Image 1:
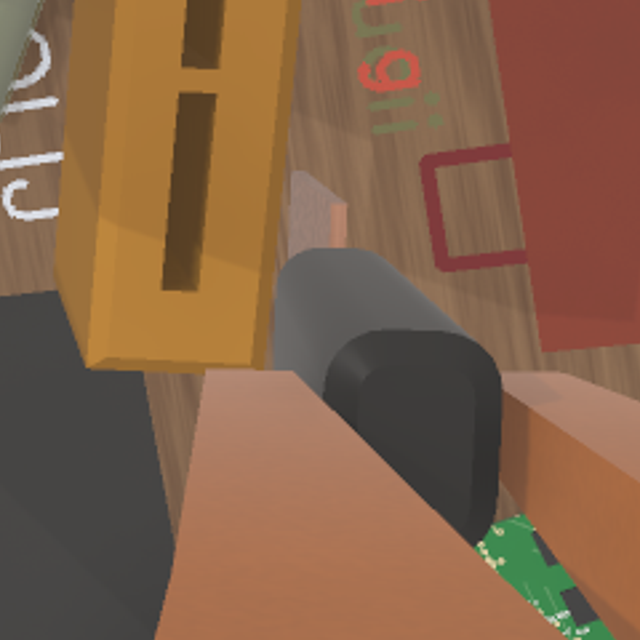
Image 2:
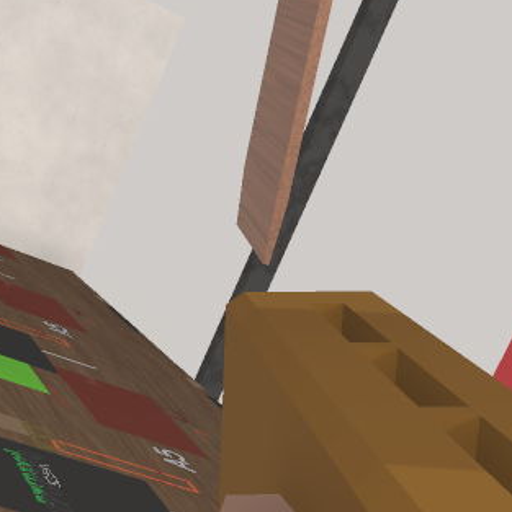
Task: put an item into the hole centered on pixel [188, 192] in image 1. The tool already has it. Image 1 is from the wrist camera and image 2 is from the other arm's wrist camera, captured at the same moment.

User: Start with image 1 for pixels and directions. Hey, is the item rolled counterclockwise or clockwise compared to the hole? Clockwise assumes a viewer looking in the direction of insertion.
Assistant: Counterclockwise
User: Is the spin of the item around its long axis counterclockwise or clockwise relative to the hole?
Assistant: Counterclockwise
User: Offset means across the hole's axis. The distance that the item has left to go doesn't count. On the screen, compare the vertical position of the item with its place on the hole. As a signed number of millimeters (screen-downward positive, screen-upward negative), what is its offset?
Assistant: +6.4 mm
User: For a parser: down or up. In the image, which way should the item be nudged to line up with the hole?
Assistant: up
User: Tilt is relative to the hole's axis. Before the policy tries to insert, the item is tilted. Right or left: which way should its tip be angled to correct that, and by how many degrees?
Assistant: Left, 8.3 degrees
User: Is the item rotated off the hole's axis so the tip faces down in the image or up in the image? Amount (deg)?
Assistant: Down, 7.3°
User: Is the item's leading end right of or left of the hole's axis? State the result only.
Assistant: Right
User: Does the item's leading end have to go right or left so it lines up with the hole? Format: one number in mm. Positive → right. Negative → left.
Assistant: -11.5
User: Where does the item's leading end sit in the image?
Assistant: (290, 257)
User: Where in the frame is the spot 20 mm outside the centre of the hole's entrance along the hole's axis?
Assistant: (214, 225)
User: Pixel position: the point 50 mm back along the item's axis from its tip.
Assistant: (322, 308)
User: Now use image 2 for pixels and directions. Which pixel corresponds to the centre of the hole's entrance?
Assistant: (346, 321)
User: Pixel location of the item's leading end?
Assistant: (251, 243)
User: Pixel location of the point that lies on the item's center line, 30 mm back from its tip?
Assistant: (302, 7)
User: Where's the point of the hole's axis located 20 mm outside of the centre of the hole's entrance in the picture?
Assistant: (356, 164)
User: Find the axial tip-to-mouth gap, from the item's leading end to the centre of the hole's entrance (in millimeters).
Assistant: 9.4 mm
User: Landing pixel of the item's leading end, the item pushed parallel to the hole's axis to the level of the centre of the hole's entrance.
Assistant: (249, 313)
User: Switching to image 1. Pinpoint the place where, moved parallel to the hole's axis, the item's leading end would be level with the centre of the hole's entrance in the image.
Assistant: (275, 241)
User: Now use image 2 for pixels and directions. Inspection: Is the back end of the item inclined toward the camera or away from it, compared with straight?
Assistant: The back end is inclined 5.1° toward the camera.
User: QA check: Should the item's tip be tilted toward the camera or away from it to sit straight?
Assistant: The tip should be tilted 5.1° toward the camera.
